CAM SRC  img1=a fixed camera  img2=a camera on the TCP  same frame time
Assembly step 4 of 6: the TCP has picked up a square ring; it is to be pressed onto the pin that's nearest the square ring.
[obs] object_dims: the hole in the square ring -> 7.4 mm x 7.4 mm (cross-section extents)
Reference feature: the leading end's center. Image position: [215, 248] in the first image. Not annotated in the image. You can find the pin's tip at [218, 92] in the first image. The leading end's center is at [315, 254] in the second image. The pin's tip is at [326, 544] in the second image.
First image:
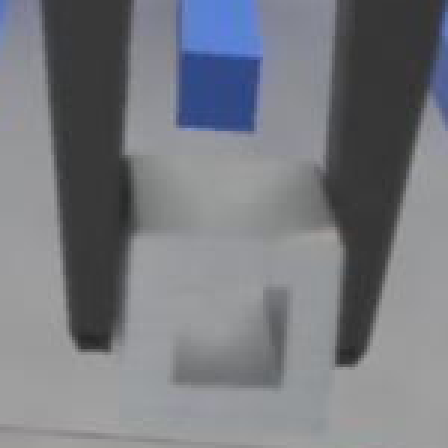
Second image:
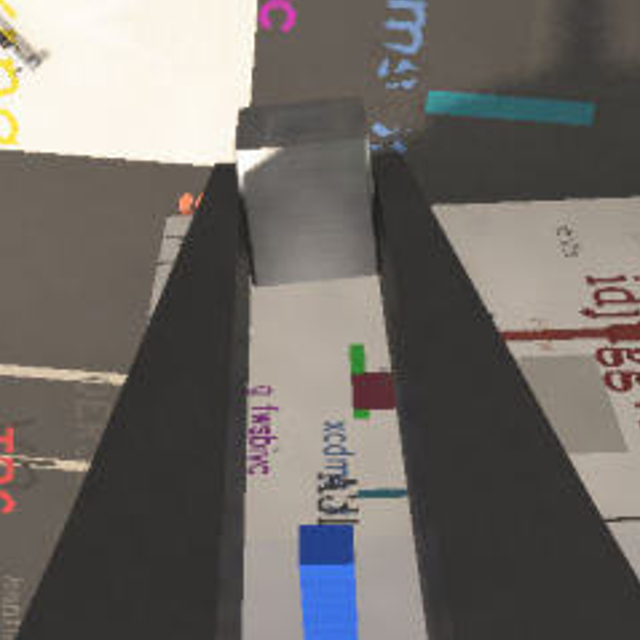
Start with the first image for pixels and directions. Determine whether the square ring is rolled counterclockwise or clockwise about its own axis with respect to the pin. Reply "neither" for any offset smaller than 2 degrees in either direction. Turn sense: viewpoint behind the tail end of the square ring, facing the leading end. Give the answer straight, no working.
neither

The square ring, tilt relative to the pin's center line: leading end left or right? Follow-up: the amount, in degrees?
3 degrees left

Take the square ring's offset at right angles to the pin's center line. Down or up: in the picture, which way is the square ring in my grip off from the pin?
down

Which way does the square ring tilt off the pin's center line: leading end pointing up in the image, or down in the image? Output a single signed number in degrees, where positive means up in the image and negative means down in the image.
6

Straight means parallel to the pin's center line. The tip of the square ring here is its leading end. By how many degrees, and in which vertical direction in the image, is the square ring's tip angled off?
6° up
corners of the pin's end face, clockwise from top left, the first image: [182, 50], [261, 57], [254, 133], [175, 127]
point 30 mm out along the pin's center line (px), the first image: [224, 176]
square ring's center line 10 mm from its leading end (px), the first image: [225, 302]
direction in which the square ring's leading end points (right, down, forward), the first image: [-0.06, -0.31, 0.95]
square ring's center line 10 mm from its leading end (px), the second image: [306, 172]
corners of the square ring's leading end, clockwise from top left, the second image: [255, 234], [374, 222], [382, 276], [252, 289]
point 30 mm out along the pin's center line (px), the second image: [315, 343]
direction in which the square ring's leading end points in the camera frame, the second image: [0.13, 0.93, 0.33]
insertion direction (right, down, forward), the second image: [0.07, 0.90, 0.43]
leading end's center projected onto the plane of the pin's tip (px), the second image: [330, 527]
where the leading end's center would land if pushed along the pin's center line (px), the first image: [208, 124]
